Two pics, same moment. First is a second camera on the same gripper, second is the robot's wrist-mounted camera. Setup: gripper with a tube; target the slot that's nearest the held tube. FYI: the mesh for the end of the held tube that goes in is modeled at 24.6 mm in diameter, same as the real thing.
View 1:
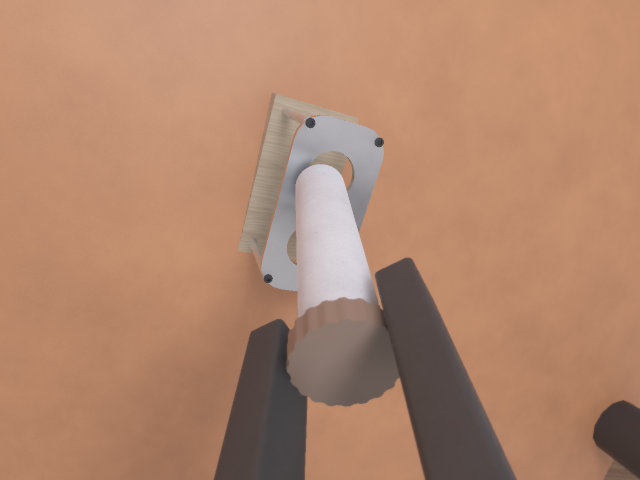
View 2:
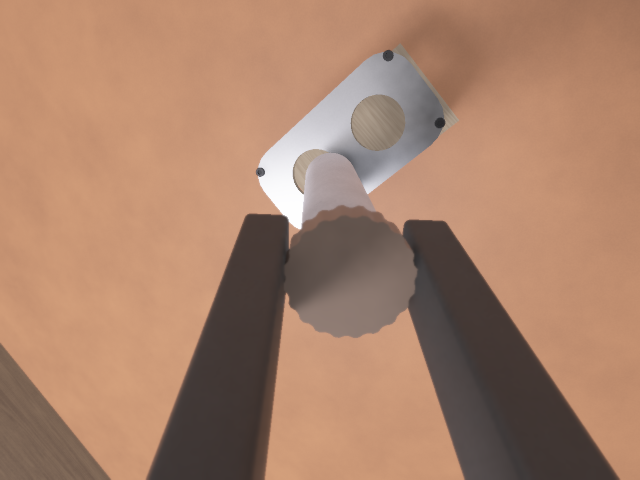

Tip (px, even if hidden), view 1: (319, 187)
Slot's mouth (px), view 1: (330, 176)
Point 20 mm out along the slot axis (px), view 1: (344, 186)
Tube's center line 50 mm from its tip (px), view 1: (327, 235)
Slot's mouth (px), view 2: (316, 174)
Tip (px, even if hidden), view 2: (330, 177)
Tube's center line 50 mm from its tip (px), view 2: (335, 203)
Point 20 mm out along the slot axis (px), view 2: (305, 181)
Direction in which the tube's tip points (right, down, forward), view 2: [-0.01, -0.33, 0.94]
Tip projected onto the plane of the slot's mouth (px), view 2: (332, 176)
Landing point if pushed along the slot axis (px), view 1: (317, 185)

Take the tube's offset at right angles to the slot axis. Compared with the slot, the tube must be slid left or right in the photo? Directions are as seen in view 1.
Right

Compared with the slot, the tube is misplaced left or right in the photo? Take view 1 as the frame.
Left

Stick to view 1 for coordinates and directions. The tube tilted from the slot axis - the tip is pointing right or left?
Right

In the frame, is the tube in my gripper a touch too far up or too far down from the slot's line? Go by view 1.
down

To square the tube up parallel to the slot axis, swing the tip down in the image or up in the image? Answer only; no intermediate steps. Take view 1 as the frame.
Down

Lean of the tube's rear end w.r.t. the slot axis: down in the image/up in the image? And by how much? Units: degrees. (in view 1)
Down, 7 degrees
